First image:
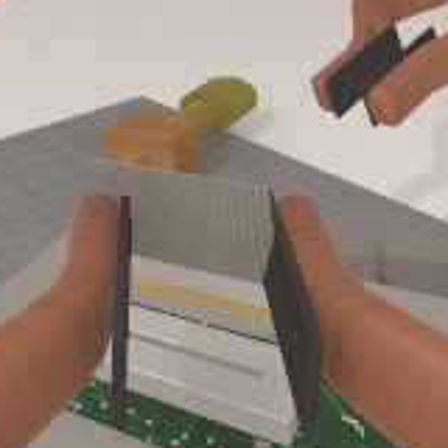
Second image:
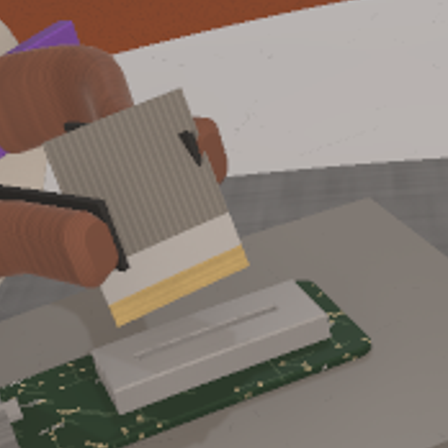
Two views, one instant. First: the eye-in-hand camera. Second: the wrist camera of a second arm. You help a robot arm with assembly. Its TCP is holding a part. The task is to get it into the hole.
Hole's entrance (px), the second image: [207, 331]
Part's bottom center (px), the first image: [208, 304]
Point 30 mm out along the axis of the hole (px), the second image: [175, 177]
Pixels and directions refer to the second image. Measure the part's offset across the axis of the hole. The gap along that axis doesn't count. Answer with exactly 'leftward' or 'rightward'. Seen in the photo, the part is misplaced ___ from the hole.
leftward
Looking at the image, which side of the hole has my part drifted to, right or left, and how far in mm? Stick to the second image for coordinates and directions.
Left, 2.6 mm
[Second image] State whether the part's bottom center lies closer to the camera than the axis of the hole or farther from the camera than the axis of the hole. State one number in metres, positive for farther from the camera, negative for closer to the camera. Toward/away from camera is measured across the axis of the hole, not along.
-0.0024
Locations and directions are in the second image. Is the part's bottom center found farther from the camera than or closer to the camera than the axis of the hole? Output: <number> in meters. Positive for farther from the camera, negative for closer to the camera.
-0.0024
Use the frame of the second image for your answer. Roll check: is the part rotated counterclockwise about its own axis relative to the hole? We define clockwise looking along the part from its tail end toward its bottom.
Yes
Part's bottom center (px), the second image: [184, 295]
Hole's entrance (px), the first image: [191, 351]
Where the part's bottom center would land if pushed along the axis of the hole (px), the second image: [194, 341]
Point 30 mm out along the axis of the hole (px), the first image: [177, 198]
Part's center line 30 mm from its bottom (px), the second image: [118, 130]
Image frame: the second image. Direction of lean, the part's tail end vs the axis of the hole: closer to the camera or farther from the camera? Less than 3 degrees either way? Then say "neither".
Farther
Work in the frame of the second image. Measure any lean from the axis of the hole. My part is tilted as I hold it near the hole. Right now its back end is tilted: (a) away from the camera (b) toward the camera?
a
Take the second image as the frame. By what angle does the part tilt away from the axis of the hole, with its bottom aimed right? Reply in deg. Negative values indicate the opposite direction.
10
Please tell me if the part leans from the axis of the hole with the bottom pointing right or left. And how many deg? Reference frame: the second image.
Right, 10 degrees
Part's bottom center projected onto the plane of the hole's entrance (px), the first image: [211, 350]
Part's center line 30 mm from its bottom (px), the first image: [181, 186]
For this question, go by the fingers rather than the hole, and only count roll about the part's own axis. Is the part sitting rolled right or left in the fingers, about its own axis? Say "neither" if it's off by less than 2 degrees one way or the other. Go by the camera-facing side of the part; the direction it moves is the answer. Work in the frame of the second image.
Left
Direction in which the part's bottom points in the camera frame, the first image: [0.19, 0.76, 0.62]
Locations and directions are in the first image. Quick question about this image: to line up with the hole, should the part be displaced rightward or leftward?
It should be displaced leftward.
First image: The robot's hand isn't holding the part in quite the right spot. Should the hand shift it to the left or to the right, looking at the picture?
It should shift it to the left.
